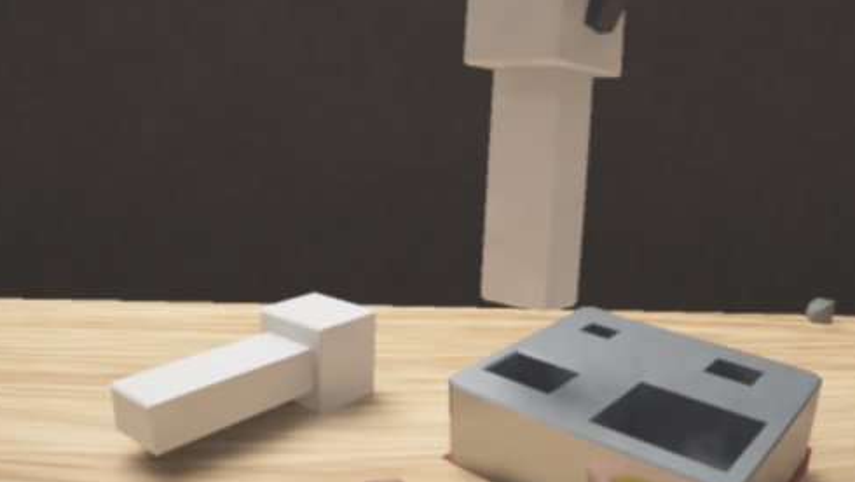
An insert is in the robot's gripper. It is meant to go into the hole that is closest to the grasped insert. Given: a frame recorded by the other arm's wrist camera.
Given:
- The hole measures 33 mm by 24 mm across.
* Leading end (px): [528, 302]
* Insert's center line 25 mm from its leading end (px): [532, 239]
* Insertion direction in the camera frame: [-0.01, 0.93, 0.38]
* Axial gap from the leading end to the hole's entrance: 31.2 mm
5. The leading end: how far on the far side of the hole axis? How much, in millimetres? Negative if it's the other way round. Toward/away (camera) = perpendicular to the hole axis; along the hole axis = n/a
-2.7
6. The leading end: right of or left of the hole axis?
Left
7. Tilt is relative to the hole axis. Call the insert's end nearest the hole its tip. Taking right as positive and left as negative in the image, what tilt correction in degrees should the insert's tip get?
2°
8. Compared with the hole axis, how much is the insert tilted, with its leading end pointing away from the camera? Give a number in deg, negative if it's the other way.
-10
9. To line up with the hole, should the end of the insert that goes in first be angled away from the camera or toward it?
away
